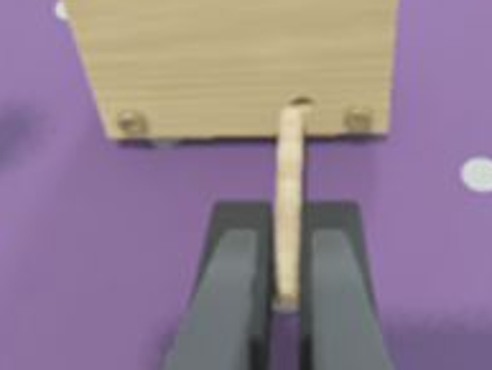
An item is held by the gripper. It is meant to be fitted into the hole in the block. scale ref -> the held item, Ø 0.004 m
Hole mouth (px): (302, 105)
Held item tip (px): (291, 115)
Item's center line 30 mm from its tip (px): (286, 263)
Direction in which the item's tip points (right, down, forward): [0.02, -0.80, 0.60]
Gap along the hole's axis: 2.7 mm
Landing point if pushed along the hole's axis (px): (291, 103)
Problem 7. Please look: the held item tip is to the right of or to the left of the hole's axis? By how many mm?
Left, 2.0 mm
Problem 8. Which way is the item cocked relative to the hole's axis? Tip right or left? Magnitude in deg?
Right, 1.1°
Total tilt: 1.1°
